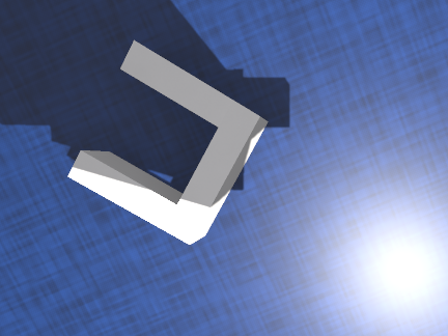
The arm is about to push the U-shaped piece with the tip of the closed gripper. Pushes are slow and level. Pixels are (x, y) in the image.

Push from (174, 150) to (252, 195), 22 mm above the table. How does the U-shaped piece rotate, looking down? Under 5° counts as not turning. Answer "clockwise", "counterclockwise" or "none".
none
